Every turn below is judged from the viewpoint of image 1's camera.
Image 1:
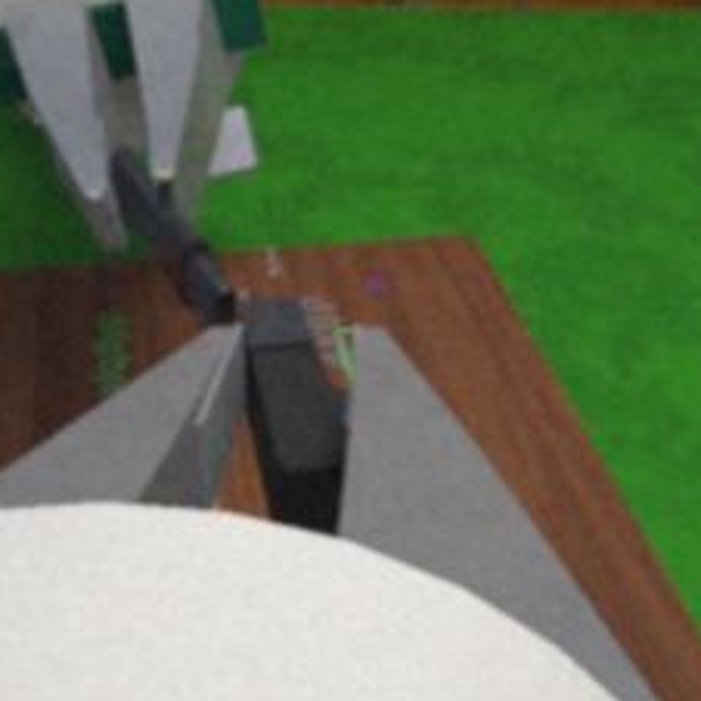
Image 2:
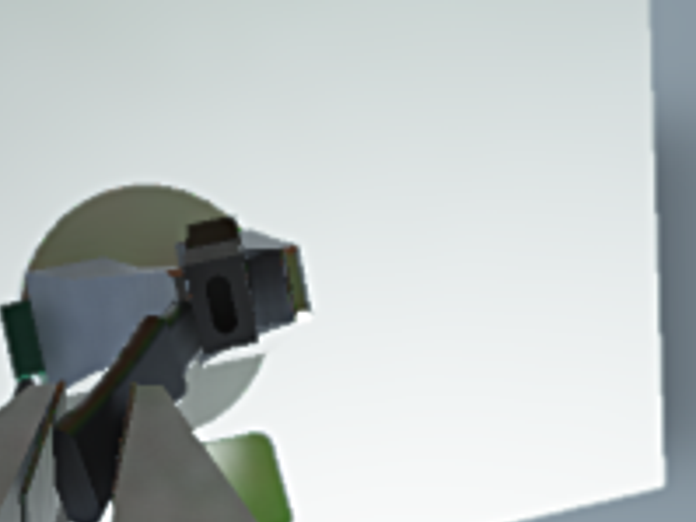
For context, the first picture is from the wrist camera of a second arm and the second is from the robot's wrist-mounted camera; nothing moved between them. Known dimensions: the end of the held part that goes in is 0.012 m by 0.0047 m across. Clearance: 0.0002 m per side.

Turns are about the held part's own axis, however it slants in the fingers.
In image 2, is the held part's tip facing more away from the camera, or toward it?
Away
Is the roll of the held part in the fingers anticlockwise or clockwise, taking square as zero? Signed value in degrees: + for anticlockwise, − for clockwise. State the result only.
-17.9
